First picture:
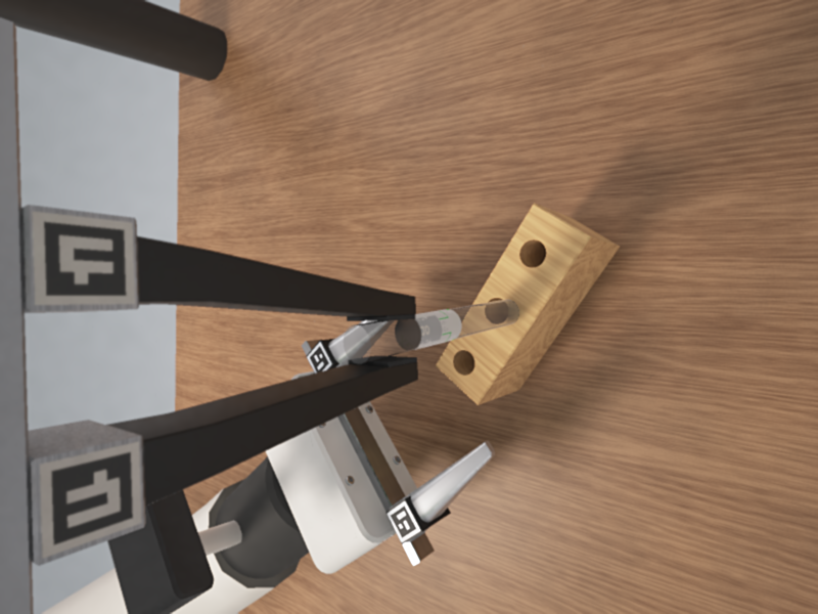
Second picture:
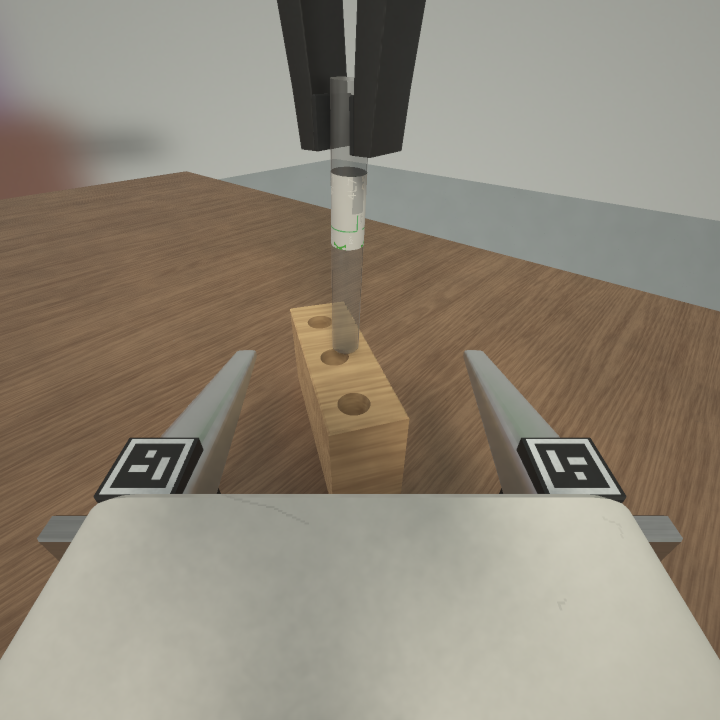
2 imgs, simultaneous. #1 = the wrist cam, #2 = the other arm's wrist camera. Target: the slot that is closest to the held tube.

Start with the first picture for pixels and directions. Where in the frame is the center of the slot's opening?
[496, 310]
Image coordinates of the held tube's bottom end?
[508, 311]
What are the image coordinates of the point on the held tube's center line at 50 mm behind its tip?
[451, 324]
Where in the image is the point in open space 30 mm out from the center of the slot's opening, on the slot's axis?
[466, 312]
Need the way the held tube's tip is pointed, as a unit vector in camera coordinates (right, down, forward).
[0.63, -0.09, 0.77]
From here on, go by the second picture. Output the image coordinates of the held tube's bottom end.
[345, 346]
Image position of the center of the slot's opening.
[334, 357]
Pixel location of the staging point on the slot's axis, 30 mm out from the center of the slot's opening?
[332, 300]
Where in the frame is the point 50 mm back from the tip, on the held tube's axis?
[347, 248]
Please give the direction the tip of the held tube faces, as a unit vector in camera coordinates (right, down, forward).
[-0.04, 0.76, 0.65]
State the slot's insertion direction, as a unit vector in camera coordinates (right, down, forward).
[0.00, 0.80, 0.60]
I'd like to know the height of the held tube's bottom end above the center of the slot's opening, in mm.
2.1 mm
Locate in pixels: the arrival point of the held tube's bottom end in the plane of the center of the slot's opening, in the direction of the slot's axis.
[345, 350]
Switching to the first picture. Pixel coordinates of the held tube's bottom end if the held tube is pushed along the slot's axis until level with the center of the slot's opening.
[510, 311]
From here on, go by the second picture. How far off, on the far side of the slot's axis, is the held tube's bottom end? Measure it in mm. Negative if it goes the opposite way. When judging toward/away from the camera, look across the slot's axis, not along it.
5.3
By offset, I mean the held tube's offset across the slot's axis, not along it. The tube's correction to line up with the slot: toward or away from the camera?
Toward
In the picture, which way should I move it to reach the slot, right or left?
left
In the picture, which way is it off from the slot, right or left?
right
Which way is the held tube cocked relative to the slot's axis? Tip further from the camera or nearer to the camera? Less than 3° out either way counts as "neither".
further
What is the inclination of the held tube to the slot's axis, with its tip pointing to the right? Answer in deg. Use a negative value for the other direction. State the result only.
-2
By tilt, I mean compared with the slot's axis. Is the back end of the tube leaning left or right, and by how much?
Right, 2°
